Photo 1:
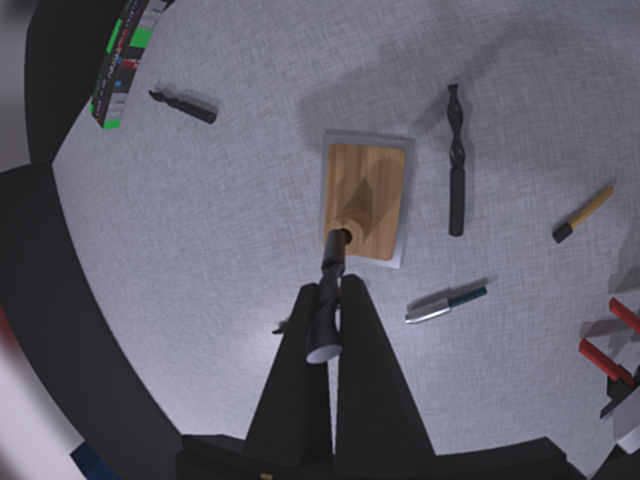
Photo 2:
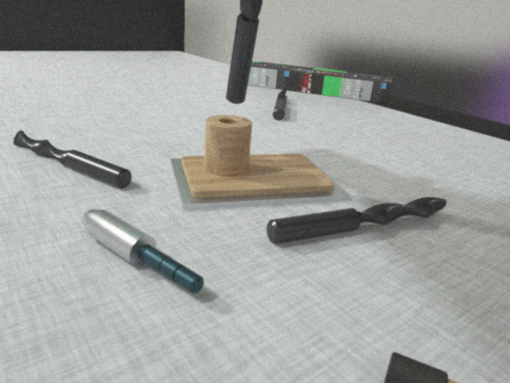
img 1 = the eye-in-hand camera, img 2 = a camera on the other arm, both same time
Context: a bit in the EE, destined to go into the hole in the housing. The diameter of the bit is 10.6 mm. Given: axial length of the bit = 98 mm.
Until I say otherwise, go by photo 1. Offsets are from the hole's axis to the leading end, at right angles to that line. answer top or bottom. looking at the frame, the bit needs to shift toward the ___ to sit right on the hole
bottom
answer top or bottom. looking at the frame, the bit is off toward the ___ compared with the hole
top
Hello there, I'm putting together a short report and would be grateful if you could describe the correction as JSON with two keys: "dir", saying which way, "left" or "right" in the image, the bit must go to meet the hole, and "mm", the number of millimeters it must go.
{"dir": "right", "mm": 1.4}
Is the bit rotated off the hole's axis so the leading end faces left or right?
left
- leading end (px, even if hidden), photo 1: [336, 237]
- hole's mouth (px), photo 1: [343, 236]
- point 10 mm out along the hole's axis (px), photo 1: [338, 242]
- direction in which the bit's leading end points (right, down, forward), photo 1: [0.08, -0.32, 0.94]
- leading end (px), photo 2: [235, 100]
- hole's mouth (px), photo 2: [229, 120]
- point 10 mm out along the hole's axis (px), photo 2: [230, 102]
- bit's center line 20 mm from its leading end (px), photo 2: [240, 64]
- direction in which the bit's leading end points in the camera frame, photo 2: [-0.18, 0.76, 0.62]
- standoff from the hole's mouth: 10.9 mm
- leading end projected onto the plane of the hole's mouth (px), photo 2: [234, 119]
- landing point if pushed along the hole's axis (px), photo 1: [341, 231]
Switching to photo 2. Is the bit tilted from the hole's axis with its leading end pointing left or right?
left
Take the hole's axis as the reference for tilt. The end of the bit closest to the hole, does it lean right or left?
It leans left.
